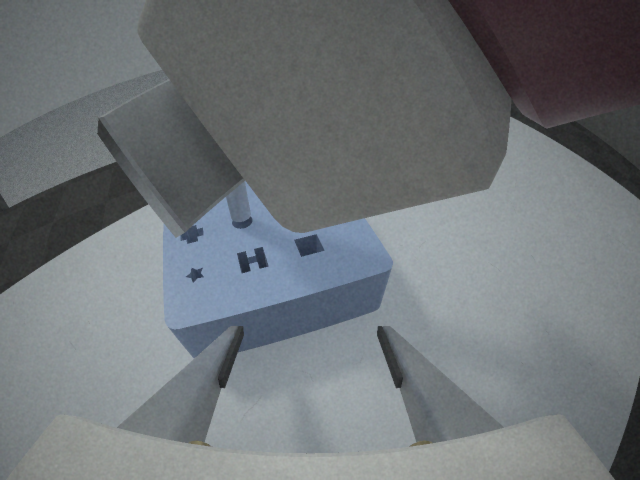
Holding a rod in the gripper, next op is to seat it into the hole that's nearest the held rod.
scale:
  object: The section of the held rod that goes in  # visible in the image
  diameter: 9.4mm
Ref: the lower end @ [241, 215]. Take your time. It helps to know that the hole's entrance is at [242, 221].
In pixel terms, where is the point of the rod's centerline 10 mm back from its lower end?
[237, 198]
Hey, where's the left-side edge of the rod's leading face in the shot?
[232, 217]
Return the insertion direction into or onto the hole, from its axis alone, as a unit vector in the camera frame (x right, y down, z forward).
[0.01, 0.68, 0.73]
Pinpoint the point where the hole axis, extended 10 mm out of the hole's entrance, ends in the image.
[238, 205]
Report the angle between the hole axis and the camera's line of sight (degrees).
49
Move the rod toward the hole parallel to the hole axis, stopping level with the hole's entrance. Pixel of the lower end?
[242, 221]
